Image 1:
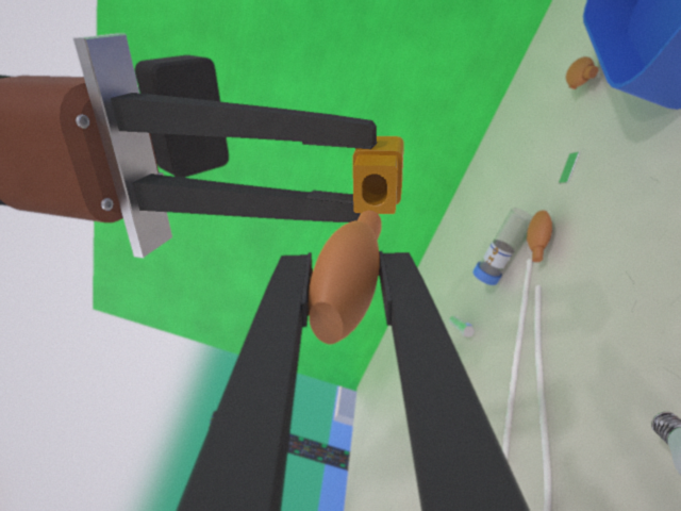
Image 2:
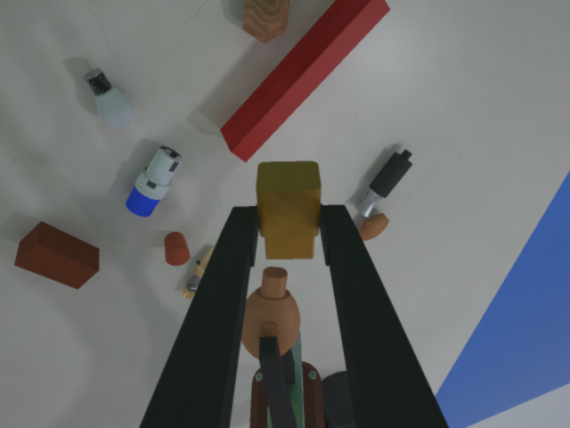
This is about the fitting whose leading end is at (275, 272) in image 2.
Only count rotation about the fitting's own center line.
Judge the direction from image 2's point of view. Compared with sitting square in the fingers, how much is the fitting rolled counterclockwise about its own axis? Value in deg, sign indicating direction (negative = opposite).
-1.9

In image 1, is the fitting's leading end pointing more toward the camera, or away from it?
Away

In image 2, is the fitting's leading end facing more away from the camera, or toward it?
Toward
